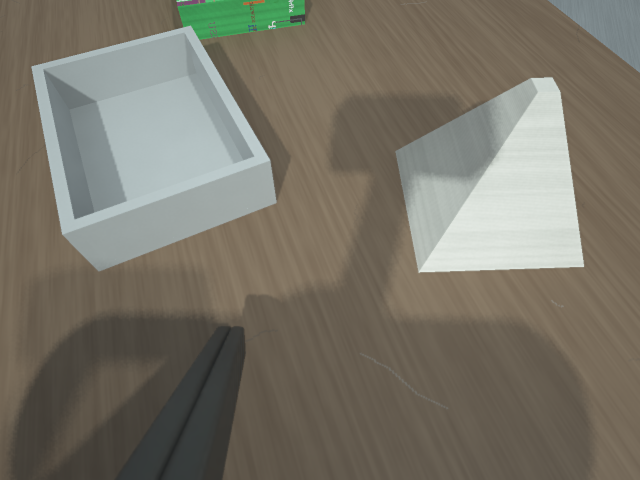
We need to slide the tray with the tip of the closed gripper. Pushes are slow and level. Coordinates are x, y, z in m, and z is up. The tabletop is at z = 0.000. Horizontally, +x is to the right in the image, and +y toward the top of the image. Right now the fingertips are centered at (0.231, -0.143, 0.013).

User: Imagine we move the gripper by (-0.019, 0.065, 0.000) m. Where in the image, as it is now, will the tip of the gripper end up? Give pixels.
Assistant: (201, 163)

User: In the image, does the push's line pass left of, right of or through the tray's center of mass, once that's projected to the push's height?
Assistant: Right of it

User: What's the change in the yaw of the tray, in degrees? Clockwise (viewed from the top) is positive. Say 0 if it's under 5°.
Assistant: -9

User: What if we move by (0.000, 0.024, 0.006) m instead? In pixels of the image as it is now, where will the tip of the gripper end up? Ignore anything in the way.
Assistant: (238, 250)

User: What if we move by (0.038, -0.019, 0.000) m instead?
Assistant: (374, 412)

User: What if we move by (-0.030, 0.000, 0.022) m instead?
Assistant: (85, 305)
